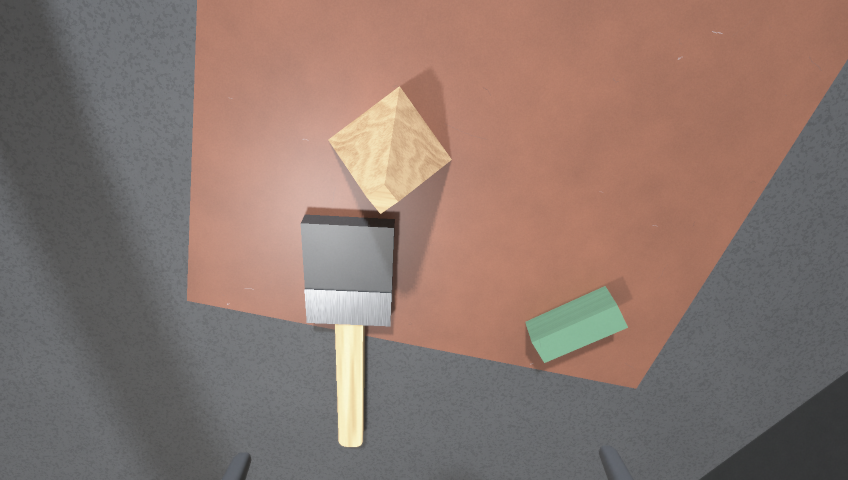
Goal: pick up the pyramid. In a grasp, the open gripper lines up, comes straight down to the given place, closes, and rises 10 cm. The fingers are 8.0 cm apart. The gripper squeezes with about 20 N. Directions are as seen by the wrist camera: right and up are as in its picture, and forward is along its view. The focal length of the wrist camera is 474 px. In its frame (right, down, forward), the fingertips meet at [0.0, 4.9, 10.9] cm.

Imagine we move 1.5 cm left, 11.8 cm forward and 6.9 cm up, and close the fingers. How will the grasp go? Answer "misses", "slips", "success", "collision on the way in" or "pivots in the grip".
slips

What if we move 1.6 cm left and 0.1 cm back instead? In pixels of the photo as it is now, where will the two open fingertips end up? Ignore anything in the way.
[177, 458] and [529, 452]

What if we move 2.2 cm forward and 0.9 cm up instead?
[279, 386] and [570, 381]

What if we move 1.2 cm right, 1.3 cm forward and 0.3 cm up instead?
[315, 422] and [625, 416]
